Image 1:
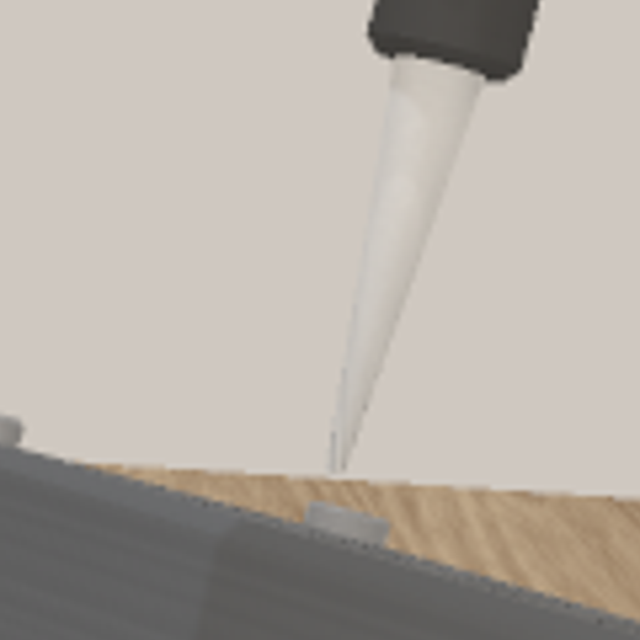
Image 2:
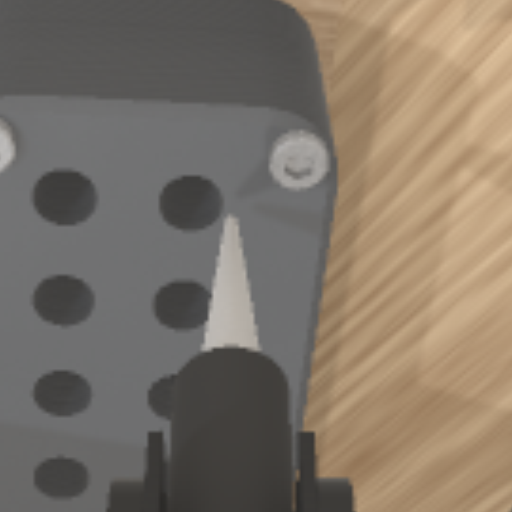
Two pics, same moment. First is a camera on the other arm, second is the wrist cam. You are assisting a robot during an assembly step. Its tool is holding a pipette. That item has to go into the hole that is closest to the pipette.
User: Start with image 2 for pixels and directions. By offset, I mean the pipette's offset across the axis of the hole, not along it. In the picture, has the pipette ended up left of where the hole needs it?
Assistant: No

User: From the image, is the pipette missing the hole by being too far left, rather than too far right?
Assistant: No

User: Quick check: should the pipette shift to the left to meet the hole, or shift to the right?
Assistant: It should shift to the left.

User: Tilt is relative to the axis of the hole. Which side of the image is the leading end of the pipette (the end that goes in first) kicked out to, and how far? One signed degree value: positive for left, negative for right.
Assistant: -2°

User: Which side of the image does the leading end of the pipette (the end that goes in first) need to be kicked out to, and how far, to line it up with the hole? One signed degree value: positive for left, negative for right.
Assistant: 2°

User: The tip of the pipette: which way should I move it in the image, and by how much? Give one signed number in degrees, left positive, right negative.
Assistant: 2°
